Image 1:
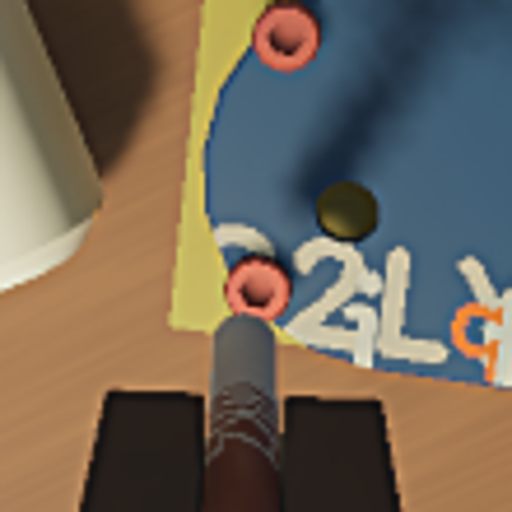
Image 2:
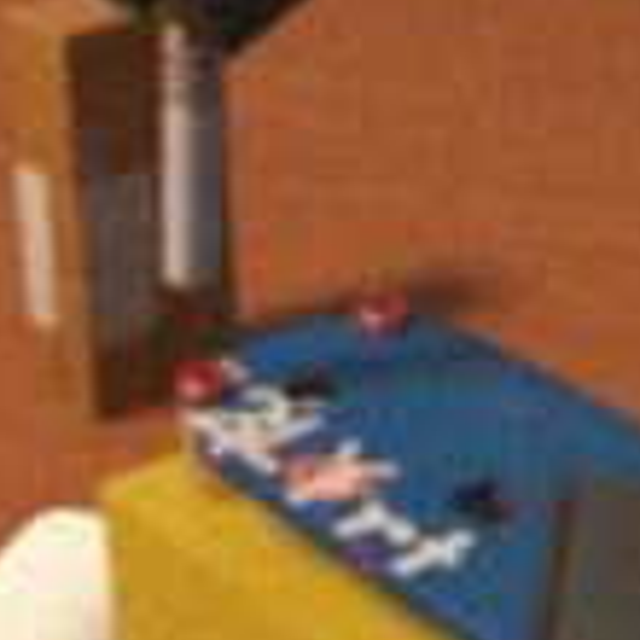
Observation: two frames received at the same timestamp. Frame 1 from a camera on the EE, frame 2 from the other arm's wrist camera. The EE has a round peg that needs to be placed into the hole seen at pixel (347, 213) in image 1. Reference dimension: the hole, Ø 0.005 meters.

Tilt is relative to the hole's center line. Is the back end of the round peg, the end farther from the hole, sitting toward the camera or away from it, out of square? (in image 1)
Toward the camera
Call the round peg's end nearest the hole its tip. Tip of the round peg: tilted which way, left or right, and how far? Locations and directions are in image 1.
5° to the left
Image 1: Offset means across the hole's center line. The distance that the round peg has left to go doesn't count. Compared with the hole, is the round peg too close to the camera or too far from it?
Too far
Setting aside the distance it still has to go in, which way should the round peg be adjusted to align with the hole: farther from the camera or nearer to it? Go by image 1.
Nearer
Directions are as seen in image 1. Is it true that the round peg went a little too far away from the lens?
Yes
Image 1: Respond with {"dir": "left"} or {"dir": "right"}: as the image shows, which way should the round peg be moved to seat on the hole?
{"dir": "right"}
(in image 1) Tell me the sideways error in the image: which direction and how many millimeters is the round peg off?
Left, 4.7 mm
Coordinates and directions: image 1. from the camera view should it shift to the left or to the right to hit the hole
to the right
